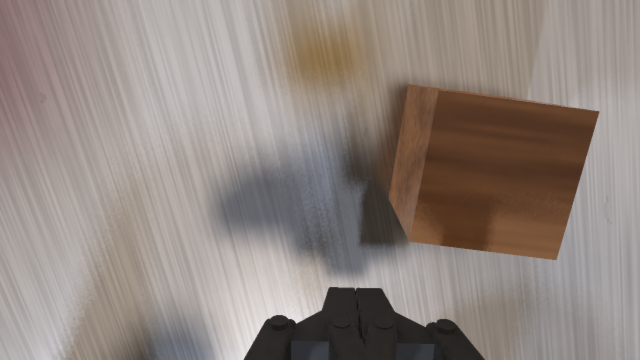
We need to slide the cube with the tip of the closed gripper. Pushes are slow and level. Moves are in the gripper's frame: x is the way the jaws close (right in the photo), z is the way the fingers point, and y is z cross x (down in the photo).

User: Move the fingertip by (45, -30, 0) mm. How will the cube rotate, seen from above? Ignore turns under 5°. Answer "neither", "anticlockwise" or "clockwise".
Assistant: anticlockwise

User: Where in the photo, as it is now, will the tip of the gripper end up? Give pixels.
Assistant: (517, 221)

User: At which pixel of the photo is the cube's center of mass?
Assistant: (474, 162)
